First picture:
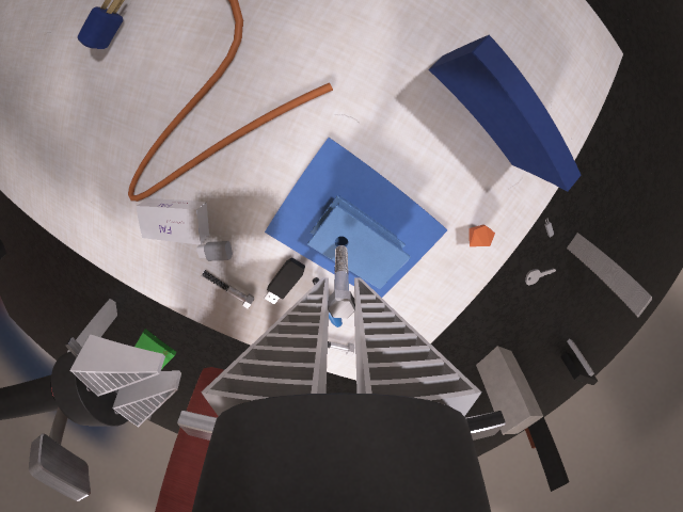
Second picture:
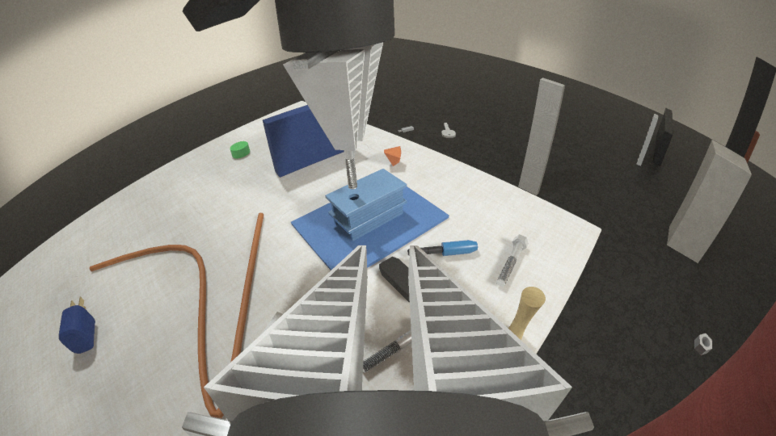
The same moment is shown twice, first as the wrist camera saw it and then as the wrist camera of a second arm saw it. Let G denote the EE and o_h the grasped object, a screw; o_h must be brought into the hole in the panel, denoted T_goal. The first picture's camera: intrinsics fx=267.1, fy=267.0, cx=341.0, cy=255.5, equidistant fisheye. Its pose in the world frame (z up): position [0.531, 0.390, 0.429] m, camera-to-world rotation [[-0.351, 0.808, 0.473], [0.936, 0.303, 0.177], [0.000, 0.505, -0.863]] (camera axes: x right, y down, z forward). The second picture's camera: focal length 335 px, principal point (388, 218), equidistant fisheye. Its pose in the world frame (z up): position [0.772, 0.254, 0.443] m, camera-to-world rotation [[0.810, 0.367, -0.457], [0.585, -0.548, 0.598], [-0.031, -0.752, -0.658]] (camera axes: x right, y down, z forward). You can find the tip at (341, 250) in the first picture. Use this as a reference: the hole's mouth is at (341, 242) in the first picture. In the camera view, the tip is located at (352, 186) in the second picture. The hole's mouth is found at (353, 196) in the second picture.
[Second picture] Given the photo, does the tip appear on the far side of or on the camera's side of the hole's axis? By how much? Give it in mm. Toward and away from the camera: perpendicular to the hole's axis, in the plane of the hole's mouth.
0.1 mm to the camera's side
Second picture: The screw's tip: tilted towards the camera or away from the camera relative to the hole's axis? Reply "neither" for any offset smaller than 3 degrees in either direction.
neither
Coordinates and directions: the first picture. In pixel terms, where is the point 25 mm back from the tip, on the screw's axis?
(341, 272)
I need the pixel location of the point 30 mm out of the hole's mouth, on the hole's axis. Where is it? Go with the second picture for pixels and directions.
(350, 167)
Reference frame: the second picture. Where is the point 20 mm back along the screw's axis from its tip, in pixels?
(350, 166)
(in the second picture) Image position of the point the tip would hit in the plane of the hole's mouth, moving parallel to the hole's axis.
(354, 196)
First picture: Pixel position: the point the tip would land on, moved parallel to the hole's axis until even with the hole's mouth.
(341, 242)
